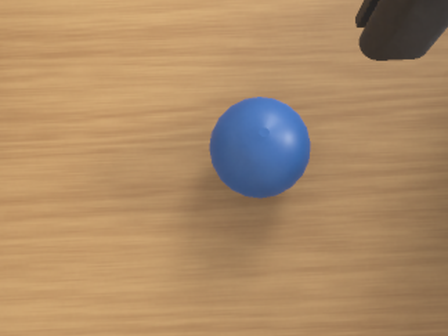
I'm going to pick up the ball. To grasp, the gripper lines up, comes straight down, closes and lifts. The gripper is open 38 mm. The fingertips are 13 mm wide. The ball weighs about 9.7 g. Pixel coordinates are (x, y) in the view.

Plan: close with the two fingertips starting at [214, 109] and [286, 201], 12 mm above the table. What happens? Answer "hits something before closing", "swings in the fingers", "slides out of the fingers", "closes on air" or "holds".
holds
